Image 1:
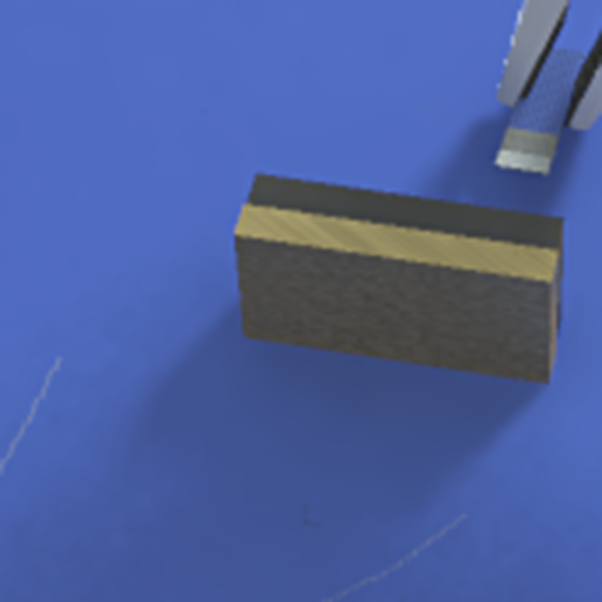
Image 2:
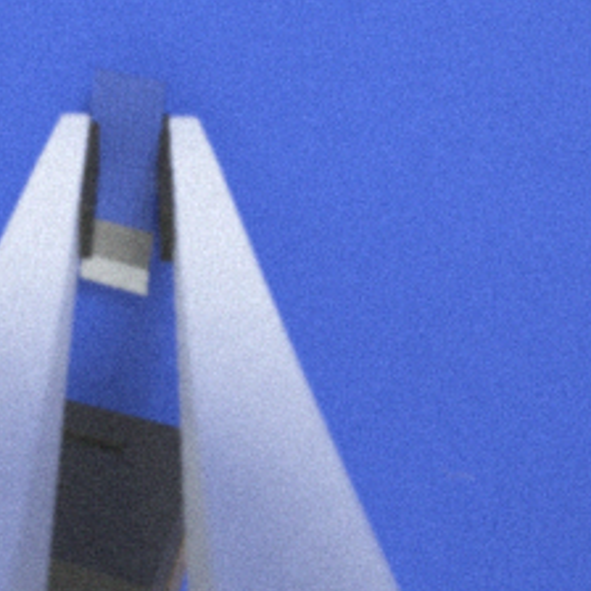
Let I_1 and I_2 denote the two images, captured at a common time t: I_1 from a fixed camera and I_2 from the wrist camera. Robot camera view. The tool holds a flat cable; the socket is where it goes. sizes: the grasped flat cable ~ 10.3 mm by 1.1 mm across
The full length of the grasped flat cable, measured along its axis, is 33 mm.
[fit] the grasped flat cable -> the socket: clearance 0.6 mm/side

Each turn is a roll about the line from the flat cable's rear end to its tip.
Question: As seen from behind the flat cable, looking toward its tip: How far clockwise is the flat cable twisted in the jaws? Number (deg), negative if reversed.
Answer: 19
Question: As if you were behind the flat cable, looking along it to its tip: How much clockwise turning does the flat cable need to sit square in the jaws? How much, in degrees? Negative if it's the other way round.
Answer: -19
